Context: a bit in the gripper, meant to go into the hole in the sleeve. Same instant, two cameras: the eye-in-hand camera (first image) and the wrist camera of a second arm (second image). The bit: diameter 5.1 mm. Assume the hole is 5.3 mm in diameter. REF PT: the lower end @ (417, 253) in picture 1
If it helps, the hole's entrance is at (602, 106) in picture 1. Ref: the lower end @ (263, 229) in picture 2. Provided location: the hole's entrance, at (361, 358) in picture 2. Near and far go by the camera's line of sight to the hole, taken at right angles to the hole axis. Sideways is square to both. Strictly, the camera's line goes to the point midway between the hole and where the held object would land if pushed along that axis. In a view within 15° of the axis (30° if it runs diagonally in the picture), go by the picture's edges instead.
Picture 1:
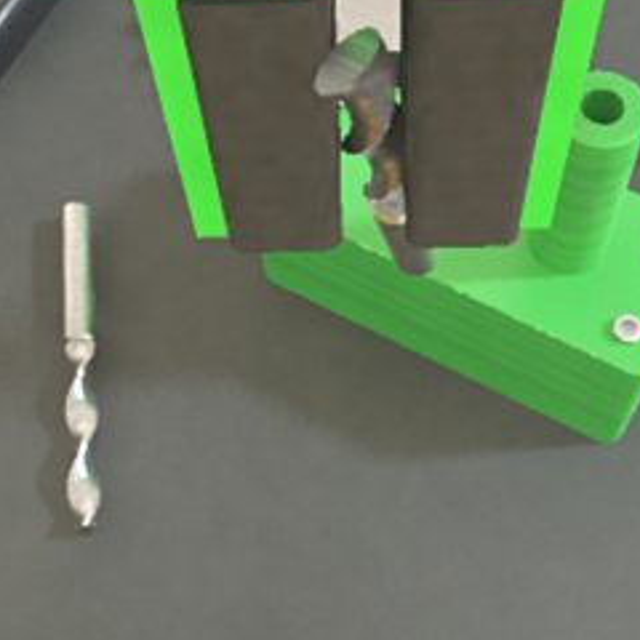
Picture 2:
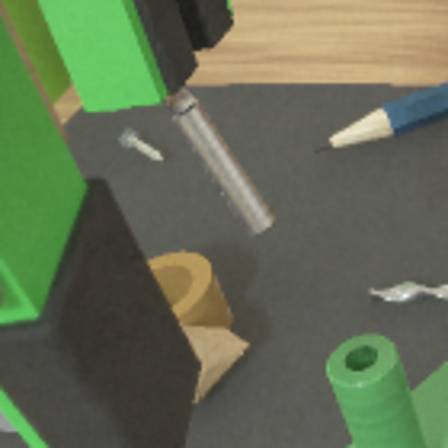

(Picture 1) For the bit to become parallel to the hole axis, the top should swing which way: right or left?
right
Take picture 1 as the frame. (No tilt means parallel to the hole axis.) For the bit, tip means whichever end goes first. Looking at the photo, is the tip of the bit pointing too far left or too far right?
It's pointing too far right.
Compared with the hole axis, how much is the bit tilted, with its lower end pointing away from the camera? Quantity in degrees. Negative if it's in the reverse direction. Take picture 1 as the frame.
20
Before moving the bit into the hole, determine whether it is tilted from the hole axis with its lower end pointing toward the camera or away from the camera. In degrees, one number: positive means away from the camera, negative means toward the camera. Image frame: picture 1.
20
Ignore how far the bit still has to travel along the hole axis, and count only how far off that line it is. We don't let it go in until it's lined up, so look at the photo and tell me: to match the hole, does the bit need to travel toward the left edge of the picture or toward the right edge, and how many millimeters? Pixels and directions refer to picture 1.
Toward the right edge, 17.5 mm
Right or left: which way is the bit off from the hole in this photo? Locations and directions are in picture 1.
It's off to the left.
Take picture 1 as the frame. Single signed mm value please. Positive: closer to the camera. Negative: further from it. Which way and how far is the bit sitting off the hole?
27.9
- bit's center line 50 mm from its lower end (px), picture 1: (359, 94)
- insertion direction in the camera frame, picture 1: [0.01, 0.39, 0.92]
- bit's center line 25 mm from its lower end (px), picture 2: (184, 109)
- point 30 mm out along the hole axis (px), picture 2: (308, 200)
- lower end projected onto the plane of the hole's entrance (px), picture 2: (275, 260)
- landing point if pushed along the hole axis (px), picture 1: (415, 286)
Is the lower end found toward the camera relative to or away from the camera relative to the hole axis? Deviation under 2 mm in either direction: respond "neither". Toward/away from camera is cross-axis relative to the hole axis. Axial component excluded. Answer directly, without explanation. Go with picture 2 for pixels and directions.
away
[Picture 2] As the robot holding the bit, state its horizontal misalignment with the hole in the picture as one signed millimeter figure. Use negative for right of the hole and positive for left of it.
+7.5 mm
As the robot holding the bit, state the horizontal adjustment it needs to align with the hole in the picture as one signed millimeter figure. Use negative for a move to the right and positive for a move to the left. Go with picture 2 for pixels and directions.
-7.5 mm
